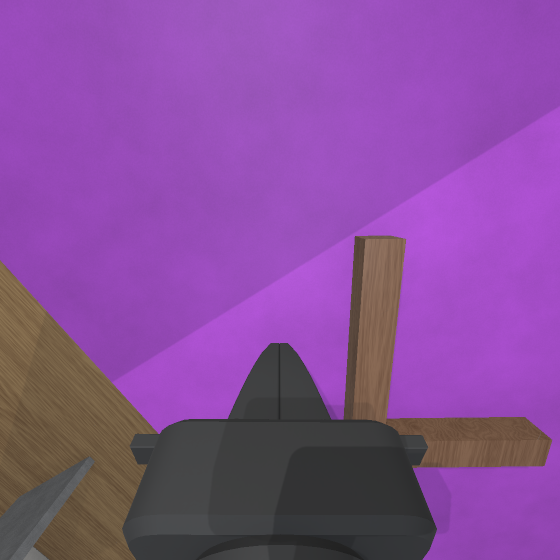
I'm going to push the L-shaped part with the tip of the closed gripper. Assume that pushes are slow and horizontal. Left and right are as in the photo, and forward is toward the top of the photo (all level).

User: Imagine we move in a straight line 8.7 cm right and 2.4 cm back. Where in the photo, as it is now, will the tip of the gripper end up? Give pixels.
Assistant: (408, 379)

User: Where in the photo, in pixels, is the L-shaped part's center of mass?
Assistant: (407, 395)

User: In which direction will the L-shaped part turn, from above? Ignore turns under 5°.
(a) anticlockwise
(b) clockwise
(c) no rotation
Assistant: b
